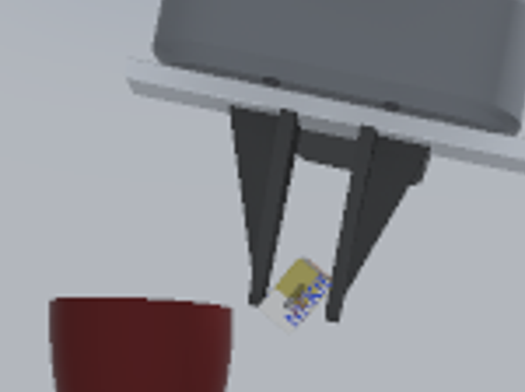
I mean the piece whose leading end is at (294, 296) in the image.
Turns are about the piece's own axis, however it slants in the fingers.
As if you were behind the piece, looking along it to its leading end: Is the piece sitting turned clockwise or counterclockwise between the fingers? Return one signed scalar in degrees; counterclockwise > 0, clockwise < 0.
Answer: 29
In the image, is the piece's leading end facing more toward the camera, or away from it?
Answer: toward
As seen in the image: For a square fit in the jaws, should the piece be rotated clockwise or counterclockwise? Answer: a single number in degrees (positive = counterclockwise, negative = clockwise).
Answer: 29
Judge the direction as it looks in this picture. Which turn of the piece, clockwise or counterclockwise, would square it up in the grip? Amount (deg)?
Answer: counterclockwise, 29°
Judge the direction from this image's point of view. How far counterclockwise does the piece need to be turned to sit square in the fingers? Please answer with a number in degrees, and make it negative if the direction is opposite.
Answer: 29
